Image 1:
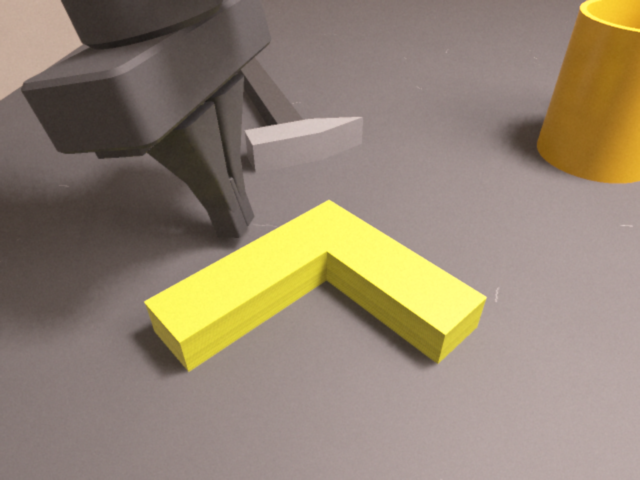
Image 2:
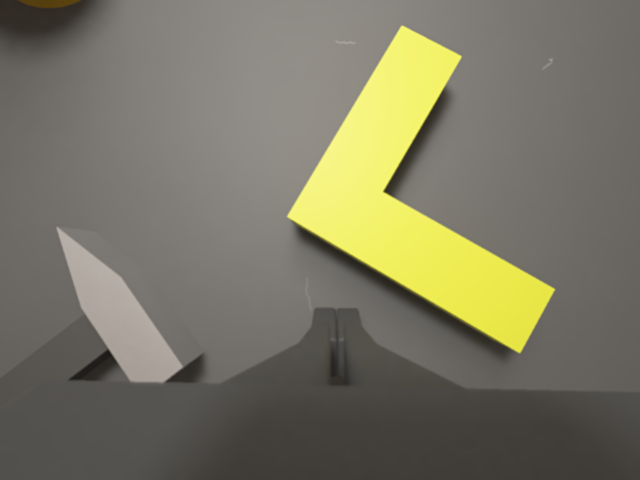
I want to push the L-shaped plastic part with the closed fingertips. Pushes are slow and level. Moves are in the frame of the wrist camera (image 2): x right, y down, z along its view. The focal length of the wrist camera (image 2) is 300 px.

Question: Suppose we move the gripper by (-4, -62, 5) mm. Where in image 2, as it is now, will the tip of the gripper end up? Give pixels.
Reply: (326, 190)

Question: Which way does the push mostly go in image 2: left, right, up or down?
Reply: up

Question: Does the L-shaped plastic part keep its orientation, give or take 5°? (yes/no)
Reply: no

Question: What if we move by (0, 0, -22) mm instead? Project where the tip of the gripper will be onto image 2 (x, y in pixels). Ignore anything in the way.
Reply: (339, 339)

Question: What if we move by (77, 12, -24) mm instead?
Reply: (539, 372)
